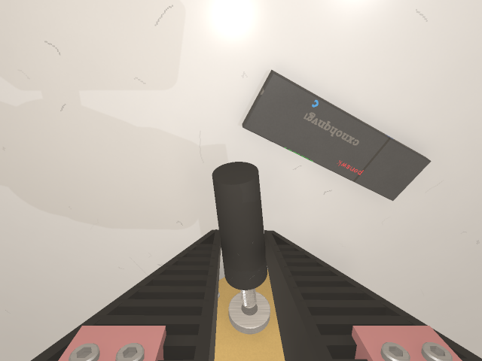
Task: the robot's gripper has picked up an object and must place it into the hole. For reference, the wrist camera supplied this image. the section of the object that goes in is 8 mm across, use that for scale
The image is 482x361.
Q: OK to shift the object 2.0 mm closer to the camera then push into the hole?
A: No. Swing the object's rear end 5° right, pivoting on its leading end. Then make that move, and push it straight in.

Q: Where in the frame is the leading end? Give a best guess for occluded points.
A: (249, 302)

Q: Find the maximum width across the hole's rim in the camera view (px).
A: 16 px

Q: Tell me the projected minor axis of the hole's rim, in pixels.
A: 15 px

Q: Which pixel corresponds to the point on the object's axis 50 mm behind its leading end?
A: (241, 232)

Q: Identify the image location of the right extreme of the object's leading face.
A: (256, 302)

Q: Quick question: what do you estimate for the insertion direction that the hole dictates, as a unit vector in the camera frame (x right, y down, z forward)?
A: [-0.01, 0.86, 0.51]

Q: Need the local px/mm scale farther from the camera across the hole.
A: 1.7

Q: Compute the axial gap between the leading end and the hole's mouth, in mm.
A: 2.2 mm

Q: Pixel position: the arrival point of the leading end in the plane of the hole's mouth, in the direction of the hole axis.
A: (249, 304)

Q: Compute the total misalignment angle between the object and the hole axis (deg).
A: 5°
